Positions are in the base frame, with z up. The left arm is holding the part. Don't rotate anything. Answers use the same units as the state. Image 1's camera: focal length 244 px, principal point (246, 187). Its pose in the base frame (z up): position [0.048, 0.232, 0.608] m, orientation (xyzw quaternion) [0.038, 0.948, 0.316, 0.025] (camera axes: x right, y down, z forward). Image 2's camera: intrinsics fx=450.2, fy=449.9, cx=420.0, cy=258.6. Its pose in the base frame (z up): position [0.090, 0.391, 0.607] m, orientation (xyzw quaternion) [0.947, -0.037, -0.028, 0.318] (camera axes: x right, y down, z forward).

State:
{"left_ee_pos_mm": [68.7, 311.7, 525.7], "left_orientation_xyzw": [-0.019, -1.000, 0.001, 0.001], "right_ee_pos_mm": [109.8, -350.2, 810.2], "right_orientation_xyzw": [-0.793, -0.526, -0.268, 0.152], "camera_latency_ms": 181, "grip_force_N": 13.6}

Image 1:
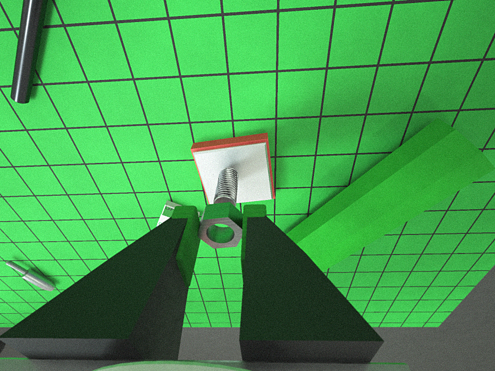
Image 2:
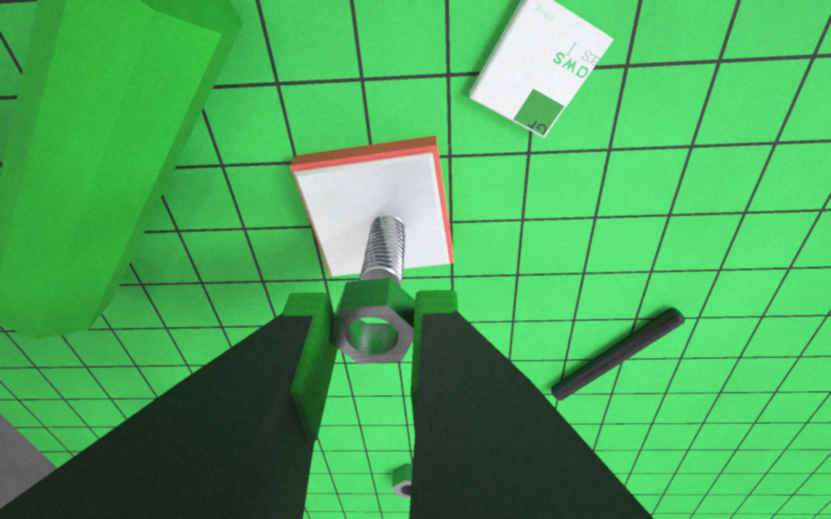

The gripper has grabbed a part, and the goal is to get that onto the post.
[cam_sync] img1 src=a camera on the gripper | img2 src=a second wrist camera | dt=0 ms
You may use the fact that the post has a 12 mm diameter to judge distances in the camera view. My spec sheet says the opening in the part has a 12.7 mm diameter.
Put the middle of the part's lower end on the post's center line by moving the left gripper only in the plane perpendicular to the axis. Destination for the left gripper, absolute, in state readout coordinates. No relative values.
[68.7, 311.7, 525.7]
